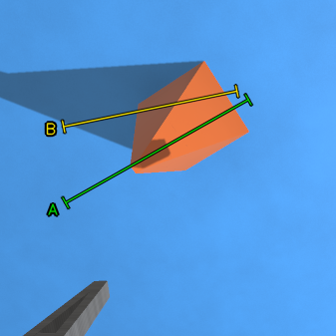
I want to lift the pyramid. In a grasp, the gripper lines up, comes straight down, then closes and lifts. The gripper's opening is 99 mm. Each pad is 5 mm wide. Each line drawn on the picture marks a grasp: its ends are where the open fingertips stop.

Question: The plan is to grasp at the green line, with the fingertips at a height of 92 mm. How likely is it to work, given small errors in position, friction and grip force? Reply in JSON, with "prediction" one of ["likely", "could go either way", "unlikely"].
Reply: {"prediction": "likely"}
